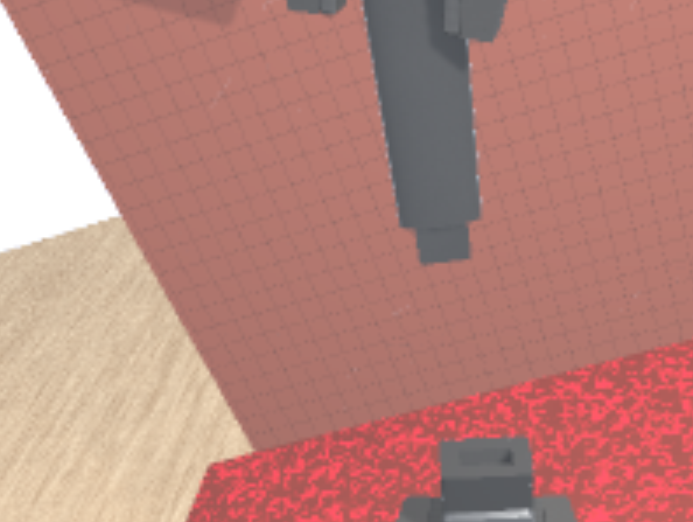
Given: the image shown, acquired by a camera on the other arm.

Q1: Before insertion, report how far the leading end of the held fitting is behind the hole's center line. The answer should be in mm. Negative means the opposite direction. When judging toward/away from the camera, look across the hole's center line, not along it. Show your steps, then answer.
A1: Tip at [445, 258], hole at [485, 456]
Gap along the axis ≈ 23.5 mm
Pushed straight in, it lands at [449, 393]
Its miss has a component of 63.9 px away from the viewer
Scale that way ≈ 3.84 px/mm
Offset = 63.9 / 3.84 = 16.6 mm
Answer: 16.6

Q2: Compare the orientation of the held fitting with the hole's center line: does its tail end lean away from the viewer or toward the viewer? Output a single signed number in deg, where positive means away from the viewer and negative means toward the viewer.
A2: 6

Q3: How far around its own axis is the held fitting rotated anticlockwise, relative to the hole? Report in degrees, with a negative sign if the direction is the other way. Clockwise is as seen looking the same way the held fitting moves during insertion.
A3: 1

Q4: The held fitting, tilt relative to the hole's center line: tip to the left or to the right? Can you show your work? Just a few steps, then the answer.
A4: Tip at [445, 258]
30 mm back along its center line: [417, 34]
If it were straight, that would be at [437, 37]
The difference has a component of 20.4 px to the left
At about 7.92 px/mm, that's 20.4 / 7.92 = 2.6 mm
Its tail end leans asin(2.6 / 30) = 5° that way, so its tip points to the right
Answer: Right

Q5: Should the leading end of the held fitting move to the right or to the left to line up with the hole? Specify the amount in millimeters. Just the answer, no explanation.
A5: 5.3 mm right

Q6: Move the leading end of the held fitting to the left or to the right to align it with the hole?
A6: Right

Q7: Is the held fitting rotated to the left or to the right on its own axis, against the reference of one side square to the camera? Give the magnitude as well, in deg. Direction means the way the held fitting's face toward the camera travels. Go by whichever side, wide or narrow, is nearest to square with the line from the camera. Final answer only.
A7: 0°

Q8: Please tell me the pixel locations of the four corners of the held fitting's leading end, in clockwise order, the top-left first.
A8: [419, 257], [470, 251], [471, 259], [419, 265]

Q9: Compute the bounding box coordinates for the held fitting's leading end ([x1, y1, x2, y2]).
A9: [419, 251, 471, 265]

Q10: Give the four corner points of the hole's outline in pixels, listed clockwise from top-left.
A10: [458, 450], [511, 447], [513, 463], [459, 466]

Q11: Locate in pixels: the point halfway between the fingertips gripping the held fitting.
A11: [393, 20]

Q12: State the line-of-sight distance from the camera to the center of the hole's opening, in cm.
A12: 13.6 cm

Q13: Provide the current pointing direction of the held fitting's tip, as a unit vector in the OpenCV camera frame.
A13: [0.09, 0.85, 0.52]

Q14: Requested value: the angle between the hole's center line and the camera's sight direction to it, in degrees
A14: 52

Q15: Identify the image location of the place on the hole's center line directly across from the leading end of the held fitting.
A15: [484, 314]
